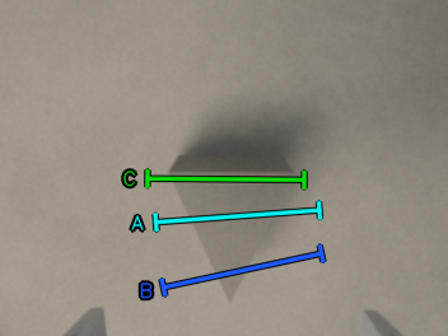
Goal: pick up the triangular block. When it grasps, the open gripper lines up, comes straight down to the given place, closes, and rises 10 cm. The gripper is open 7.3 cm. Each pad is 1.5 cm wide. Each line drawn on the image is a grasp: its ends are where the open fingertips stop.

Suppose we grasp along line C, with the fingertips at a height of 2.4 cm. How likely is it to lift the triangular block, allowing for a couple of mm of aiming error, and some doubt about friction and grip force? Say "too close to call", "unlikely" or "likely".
likely
